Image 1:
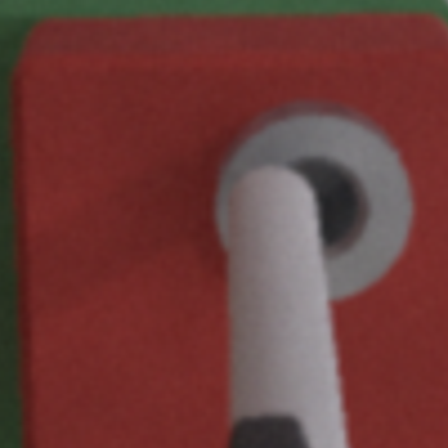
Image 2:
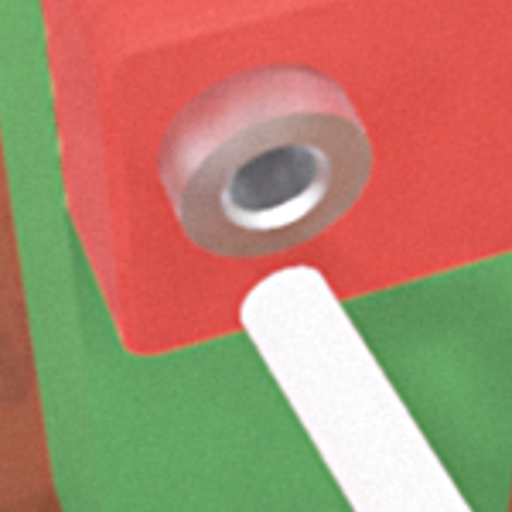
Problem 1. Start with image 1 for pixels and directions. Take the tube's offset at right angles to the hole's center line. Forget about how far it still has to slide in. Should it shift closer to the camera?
No

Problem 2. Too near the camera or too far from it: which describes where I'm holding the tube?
Too near the camera.

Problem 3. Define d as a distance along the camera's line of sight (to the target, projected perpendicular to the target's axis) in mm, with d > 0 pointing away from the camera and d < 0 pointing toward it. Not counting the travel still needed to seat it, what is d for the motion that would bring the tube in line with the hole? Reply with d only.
4.3

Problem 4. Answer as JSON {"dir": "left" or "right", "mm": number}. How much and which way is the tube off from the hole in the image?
{"dir": "left", "mm": 4.9}

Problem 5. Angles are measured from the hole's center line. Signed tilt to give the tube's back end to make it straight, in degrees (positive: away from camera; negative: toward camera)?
-6°
